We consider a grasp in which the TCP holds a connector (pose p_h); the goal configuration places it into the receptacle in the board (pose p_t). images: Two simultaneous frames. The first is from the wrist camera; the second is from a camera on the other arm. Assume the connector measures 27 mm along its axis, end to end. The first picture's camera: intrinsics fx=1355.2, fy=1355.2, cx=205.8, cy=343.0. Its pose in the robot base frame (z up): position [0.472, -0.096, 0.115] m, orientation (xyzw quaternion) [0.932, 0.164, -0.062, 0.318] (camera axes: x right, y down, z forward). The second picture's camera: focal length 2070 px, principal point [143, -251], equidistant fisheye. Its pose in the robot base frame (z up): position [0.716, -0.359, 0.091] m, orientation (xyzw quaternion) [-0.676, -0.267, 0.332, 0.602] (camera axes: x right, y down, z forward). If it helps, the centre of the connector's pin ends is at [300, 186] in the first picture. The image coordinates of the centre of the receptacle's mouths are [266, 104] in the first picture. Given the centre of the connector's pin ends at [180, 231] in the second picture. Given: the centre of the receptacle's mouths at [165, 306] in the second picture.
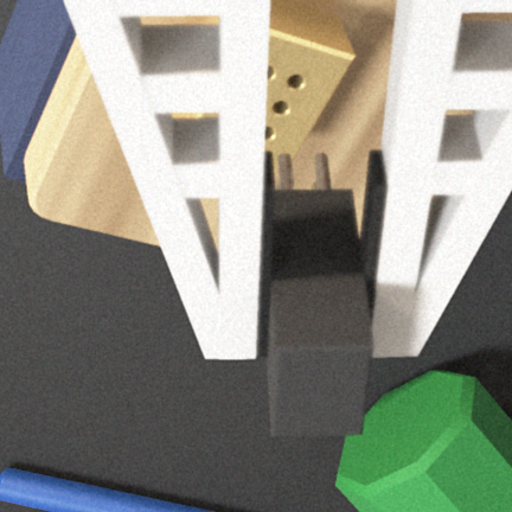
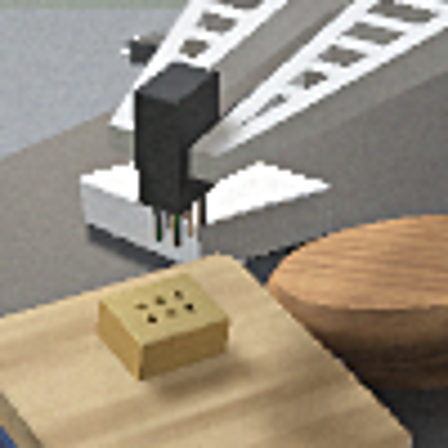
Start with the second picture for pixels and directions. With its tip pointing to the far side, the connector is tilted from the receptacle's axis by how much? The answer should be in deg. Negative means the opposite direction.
-3
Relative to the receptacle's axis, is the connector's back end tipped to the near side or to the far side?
Far side
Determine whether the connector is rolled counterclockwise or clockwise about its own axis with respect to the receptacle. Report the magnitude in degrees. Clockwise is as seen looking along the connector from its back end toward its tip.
Counterclockwise, 25°
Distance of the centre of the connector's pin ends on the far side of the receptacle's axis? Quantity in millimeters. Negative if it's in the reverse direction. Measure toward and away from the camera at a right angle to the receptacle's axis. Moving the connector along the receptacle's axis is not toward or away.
0.5
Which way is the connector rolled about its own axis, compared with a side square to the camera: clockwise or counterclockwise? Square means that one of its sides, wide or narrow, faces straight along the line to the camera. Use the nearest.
Clockwise
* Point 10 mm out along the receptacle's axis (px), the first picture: [285, 162]
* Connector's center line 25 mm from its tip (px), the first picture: [319, 376]
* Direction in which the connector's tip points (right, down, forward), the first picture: [-0.02, -0.73, 0.68]
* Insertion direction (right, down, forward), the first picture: [-0.16, -0.71, 0.69]
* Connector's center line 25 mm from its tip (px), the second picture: [175, 92]
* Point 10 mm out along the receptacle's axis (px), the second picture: [171, 257]
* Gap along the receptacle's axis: 15.0 mm
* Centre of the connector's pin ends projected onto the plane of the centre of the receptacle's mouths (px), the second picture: [171, 304]
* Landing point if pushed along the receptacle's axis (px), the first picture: [271, 97]
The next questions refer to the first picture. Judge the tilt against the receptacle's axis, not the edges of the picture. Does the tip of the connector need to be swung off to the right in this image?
No.
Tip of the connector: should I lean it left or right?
Left.
